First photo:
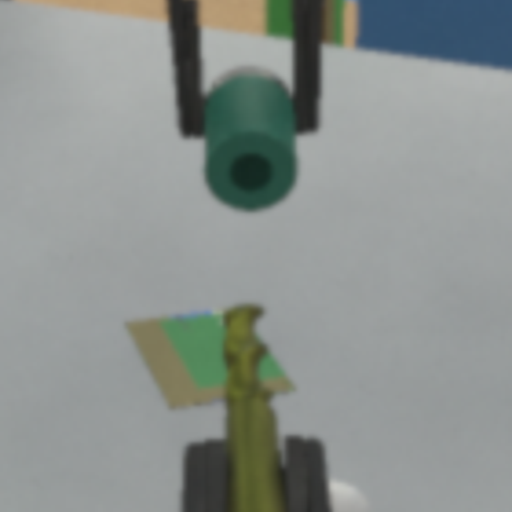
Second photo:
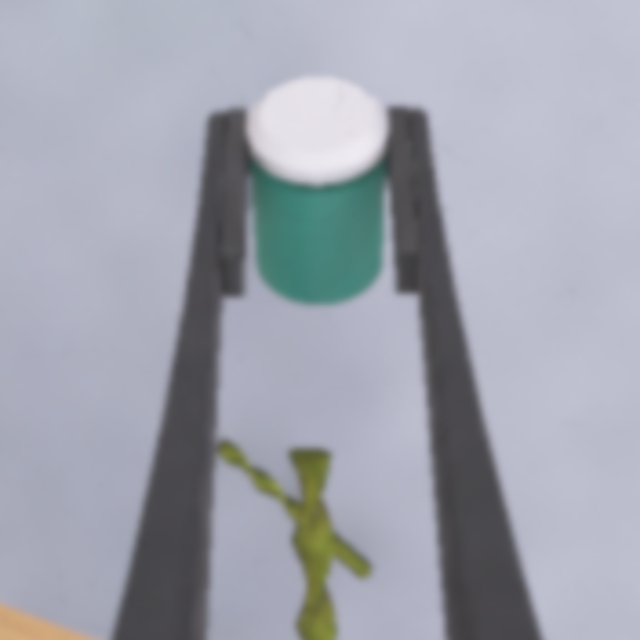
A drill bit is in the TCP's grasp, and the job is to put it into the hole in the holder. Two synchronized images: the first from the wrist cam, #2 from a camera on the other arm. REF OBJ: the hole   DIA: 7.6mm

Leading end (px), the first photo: (243, 313)
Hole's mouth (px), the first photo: (251, 172)
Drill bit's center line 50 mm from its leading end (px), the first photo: (253, 453)
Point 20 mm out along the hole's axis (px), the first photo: (253, 238)
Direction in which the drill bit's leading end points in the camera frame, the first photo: [-0.01, -0.44, 0.90]
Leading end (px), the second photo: (309, 453)
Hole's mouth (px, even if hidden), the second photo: (319, 259)
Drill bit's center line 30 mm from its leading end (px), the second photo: (315, 615)
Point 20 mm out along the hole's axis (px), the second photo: (321, 362)
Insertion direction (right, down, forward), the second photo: [-0.03, -0.75, -0.66]
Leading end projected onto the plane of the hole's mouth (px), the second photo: (304, 261)
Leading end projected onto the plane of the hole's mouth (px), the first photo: (239, 171)
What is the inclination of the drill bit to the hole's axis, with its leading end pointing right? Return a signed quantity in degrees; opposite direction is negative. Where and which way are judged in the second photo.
-1
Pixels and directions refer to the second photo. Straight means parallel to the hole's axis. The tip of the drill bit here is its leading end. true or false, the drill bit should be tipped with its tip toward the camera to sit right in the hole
true
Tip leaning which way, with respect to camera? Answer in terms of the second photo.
Away from the camera.
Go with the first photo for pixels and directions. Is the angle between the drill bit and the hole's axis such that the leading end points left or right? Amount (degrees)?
Left, 1°
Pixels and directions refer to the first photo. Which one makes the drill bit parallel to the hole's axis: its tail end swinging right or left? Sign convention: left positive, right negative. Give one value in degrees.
1
